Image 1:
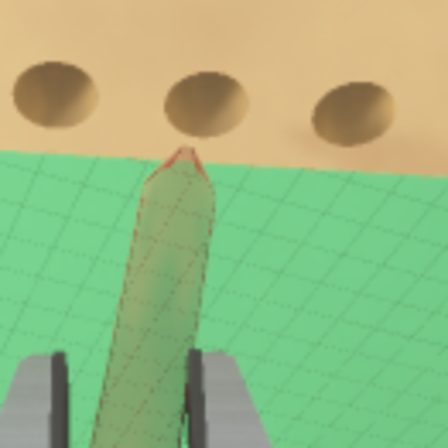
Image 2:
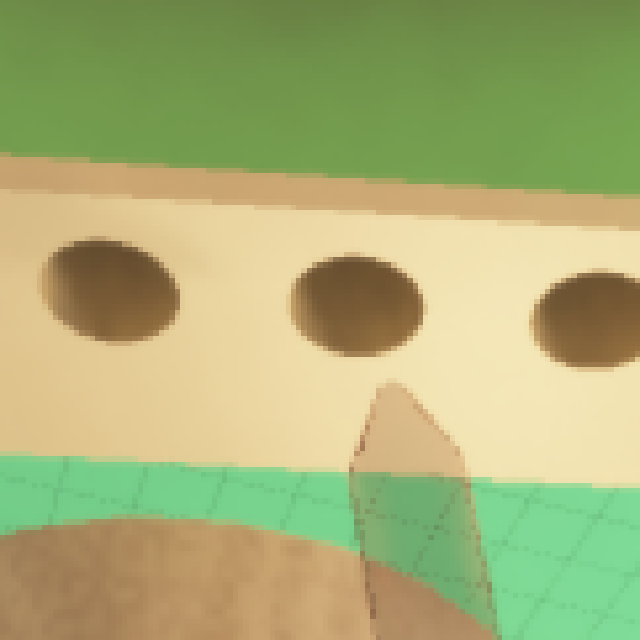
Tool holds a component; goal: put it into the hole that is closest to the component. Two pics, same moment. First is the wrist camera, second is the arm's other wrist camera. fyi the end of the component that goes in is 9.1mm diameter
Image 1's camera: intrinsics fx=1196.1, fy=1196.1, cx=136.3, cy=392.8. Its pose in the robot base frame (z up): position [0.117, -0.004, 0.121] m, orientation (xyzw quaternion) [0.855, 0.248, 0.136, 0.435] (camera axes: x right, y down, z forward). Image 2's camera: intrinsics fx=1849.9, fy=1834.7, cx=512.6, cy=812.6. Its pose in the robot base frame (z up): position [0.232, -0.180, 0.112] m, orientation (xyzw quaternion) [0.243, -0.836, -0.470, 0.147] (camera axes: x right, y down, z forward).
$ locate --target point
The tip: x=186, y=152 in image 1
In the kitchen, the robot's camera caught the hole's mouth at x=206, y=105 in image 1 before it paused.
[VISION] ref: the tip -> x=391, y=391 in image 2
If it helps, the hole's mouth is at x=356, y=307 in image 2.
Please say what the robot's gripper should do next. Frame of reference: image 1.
Tilt the component's rear end 9° right and 4° away from the camera, pivoting on its tip. Shift the component 2.9 mm right. Then guide it straight in.
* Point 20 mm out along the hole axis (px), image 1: x=215, y=217
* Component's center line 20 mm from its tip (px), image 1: x=167, y=264
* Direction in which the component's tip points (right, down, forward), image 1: [0.14, -0.77, 0.62]
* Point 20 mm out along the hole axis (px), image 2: x=349, y=496
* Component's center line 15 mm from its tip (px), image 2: x=420, y=543
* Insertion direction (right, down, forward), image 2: [-0.02, -0.86, 0.52]
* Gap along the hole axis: 9.0 mm
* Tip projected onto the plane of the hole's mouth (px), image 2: x=393, y=309
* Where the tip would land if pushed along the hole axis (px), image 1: x=183, y=104
